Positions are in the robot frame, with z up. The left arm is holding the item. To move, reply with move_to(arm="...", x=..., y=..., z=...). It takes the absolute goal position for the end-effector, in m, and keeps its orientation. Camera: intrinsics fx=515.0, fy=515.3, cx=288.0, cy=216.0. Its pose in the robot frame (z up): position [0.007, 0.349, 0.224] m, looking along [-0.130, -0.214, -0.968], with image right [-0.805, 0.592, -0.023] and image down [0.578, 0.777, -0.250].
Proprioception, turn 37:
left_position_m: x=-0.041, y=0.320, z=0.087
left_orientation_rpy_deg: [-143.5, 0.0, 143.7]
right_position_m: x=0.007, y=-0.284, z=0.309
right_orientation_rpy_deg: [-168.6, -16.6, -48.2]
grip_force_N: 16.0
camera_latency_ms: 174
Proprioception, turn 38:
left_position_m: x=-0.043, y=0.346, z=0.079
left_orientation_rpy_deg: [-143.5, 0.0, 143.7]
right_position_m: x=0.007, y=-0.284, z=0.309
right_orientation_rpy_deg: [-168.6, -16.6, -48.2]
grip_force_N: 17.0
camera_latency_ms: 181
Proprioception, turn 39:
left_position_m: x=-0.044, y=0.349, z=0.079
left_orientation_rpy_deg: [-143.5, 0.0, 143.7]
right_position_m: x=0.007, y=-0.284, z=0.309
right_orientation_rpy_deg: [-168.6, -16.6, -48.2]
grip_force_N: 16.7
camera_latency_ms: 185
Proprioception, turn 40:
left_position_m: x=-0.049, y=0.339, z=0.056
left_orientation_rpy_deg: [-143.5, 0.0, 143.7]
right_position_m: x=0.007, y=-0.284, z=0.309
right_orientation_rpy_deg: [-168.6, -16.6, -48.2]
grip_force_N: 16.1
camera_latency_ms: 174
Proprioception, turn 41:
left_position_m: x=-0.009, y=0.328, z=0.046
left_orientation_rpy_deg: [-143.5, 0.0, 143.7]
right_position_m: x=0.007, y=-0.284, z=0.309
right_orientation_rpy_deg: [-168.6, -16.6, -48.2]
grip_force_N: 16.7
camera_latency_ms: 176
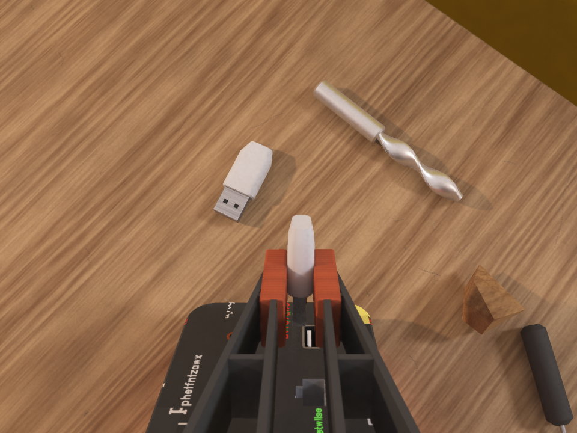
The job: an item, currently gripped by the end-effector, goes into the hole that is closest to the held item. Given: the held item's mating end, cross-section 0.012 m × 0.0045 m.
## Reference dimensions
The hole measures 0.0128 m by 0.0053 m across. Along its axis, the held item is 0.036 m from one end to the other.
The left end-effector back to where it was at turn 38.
move_to(arm="left", x=-0.043, y=0.346, z=0.079)
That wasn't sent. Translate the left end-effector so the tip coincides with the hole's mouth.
move_to(arm="left", x=-0.009, y=0.336, z=0.037)
